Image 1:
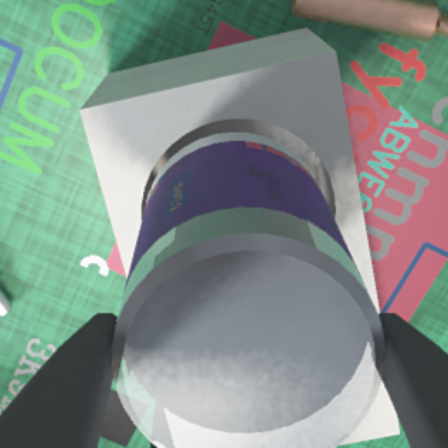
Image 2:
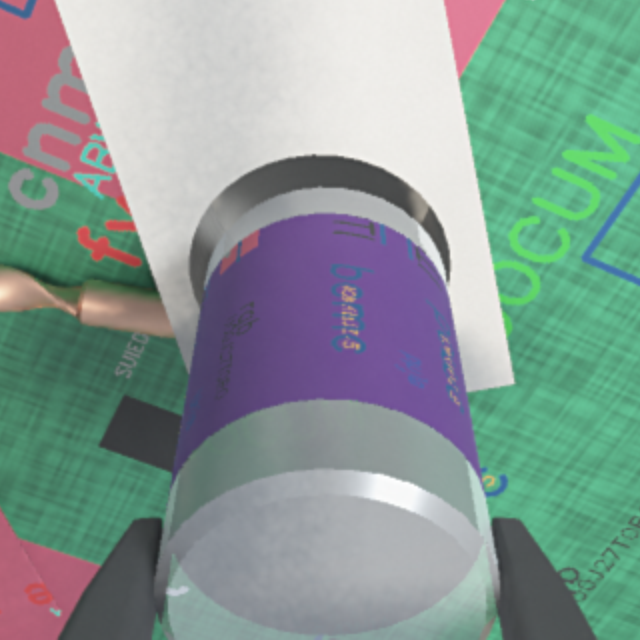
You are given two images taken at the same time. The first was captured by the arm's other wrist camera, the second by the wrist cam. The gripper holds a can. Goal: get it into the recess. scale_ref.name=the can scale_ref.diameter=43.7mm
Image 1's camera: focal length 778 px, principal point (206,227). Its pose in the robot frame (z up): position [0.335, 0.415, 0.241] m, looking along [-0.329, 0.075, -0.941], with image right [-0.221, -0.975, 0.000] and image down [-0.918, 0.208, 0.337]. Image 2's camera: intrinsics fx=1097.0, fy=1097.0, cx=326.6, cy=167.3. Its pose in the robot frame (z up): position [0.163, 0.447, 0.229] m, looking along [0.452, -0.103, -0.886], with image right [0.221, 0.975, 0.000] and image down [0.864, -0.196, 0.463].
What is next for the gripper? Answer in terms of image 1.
It's lined up and straight, so guide it straight in.
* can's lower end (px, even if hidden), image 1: (234,218)
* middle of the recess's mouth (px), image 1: (238,215)
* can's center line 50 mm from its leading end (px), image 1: (242,306)
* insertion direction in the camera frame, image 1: [0.00, -0.34, 0.94]
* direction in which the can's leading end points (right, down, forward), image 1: [0.00, -0.34, 0.94]
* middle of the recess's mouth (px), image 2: (319,271)
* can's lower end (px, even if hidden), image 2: (325,286)
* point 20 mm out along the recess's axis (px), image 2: (319,335)
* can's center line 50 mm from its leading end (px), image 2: (326,482)
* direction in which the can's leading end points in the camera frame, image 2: [0.00, -0.46, 0.89]
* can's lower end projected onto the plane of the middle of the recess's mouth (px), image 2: (325,274)
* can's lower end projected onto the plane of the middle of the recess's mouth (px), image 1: (234,212)
